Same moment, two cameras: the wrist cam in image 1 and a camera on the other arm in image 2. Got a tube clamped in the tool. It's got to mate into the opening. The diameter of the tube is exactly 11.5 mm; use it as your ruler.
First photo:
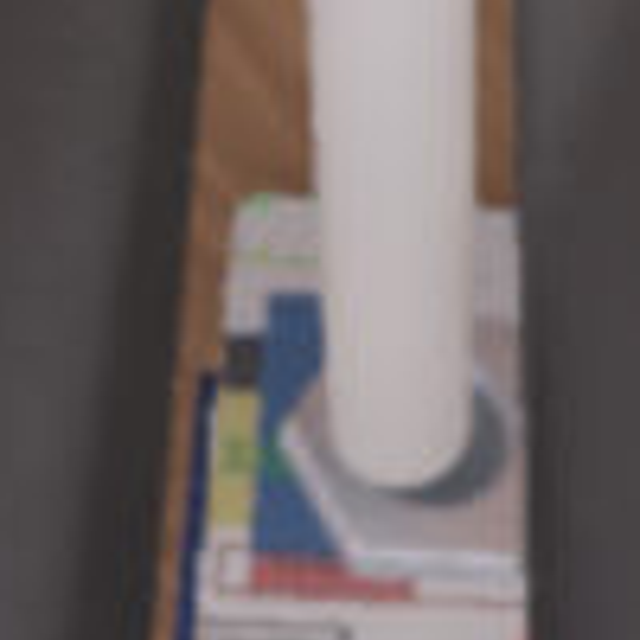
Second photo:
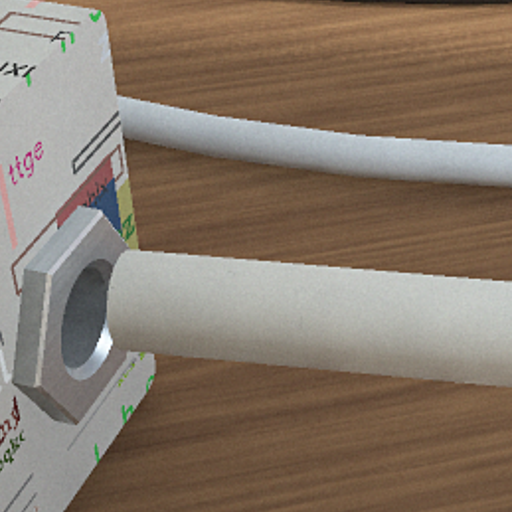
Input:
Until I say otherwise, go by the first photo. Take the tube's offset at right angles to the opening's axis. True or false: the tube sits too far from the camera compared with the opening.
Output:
False
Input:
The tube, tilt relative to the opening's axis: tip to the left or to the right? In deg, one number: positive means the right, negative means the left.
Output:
6
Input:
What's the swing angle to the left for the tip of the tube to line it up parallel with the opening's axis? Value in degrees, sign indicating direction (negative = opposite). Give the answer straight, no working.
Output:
6
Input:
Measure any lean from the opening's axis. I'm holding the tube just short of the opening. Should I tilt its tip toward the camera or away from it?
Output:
Toward the camera.
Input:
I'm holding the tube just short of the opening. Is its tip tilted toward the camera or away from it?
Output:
Away from the camera.
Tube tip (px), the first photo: (400, 417)
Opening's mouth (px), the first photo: (436, 428)
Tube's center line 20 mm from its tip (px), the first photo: (397, 265)
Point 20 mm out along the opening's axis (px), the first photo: (464, 272)
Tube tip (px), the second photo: (126, 300)
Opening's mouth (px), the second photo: (91, 319)
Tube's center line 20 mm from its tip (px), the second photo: (296, 315)
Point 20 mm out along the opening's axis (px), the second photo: (256, 353)
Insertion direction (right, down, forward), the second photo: [-0.96, -0.19, 0.21]
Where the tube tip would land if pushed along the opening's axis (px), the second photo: (103, 295)
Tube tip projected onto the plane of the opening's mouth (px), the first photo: (397, 438)
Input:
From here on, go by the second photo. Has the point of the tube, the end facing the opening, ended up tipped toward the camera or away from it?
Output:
Toward the camera
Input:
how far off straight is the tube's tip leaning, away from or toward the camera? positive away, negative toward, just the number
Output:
-3°
